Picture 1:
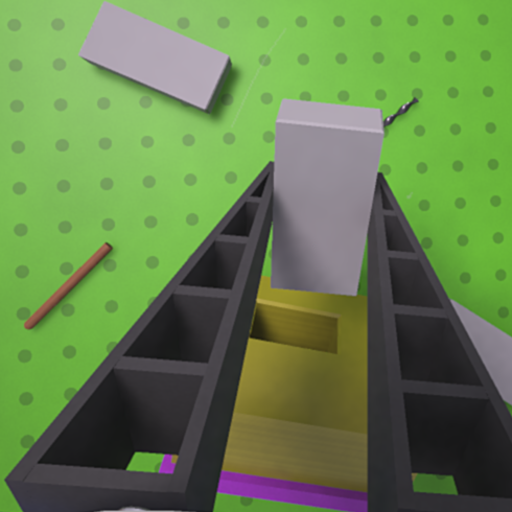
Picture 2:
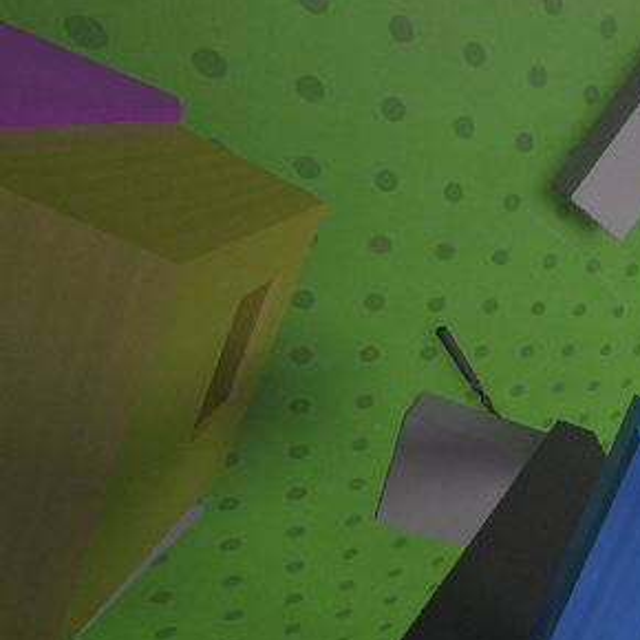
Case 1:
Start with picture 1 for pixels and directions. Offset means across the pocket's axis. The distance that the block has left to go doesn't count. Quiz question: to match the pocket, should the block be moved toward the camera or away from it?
Away from it
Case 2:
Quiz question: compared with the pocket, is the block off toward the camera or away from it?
Toward it
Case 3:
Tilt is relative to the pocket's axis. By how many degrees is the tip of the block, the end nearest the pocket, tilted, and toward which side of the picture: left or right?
7° to the right
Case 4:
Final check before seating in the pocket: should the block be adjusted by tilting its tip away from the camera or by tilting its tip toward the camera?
It should be adjusted by tilting its tip 8° toward the camera.
